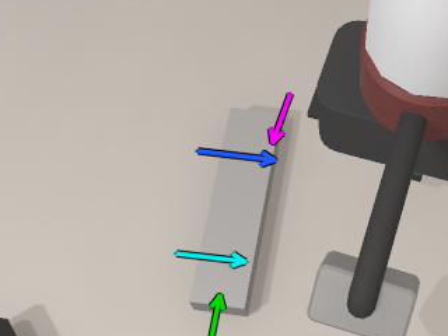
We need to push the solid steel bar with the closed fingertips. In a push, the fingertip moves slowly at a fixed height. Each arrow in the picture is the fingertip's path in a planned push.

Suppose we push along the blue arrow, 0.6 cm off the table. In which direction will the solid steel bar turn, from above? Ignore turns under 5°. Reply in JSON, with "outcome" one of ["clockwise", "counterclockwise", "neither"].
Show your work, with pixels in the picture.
The push goes from (198, 151) to (274, 160).
In the picture, it goes mostly right.
The center of mass is at (238, 208).
The push's line passes above the center of mass.
Pushing right, above the center of mass, turns it clockwise.
Answer: {"outcome": "clockwise"}
